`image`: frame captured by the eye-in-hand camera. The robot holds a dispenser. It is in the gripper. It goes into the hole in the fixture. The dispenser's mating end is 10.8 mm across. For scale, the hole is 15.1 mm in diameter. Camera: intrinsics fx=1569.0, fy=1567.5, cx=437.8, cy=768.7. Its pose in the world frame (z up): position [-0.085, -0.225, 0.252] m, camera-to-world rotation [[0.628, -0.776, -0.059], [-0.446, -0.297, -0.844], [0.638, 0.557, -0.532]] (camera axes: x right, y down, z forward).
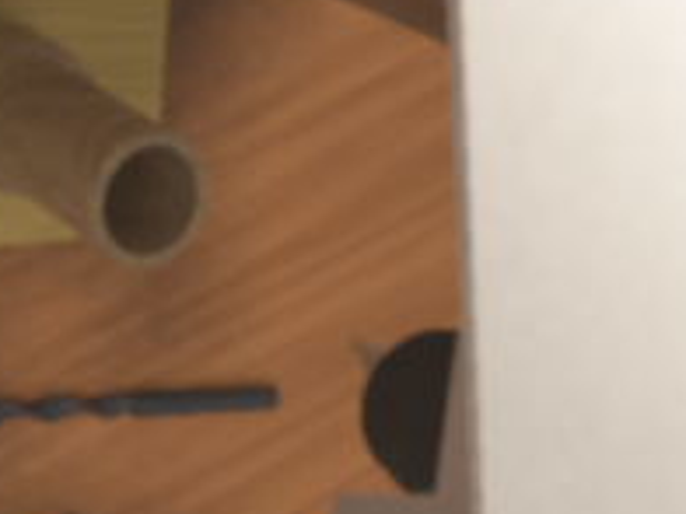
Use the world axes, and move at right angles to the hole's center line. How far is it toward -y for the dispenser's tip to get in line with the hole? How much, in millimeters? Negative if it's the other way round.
-3
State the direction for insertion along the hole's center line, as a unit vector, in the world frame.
[0.00, 0.00, -1.00]
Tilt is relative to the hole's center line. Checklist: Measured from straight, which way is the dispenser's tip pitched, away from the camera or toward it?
The tip is pitched 27° away from the camera.
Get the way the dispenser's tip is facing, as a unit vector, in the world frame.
[0.12, -0.44, -0.89]
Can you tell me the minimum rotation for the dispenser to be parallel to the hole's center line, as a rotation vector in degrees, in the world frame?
[26, 7, 0]
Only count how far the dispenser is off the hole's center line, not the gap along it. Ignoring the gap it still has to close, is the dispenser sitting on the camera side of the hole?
No
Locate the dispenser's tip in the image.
(359, 341)
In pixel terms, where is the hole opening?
(151, 201)
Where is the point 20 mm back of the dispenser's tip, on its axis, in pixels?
(405, 381)
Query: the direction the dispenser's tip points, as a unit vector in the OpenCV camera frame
[-0.30, -0.46, 0.84]
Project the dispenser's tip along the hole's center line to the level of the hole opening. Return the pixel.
(168, 212)
